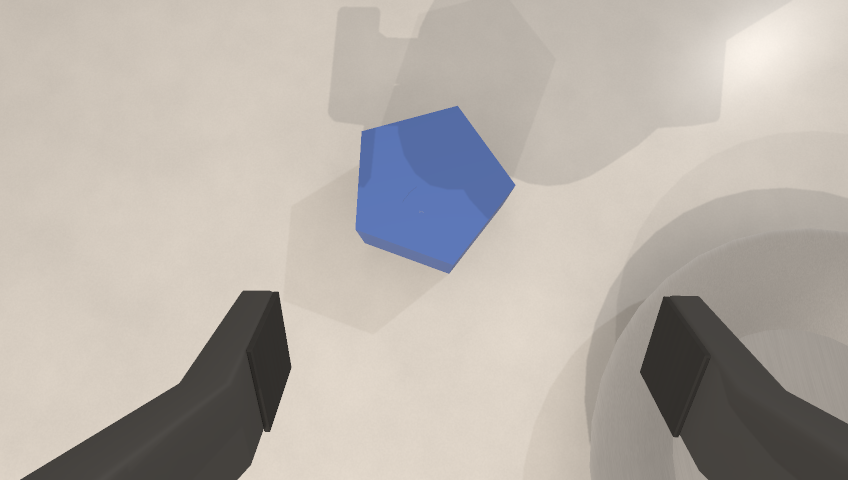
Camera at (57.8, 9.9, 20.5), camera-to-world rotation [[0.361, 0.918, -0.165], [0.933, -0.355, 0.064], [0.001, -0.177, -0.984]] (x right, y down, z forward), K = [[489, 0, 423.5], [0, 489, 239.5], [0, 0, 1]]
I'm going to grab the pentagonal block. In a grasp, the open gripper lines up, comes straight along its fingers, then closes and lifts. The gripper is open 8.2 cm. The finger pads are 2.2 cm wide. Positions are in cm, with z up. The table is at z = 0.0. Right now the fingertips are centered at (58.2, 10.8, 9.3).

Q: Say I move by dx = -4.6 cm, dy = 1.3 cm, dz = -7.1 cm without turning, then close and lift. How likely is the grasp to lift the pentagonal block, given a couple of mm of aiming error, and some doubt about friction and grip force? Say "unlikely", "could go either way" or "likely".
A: could go either way

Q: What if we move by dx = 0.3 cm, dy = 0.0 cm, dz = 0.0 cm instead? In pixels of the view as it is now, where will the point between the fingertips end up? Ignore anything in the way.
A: (473, 347)

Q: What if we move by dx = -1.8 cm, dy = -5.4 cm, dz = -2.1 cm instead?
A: (247, 342)

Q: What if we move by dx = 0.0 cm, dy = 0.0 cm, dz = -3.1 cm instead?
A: (458, 332)

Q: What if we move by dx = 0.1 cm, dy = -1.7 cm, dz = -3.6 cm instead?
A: (405, 356)

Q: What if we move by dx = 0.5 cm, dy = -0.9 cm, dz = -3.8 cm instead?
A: (434, 360)

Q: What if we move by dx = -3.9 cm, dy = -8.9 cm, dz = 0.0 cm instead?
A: (39, 313)

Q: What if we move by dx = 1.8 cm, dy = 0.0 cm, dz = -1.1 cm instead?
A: (492, 404)

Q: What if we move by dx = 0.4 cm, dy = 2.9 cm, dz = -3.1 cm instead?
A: (555, 309)
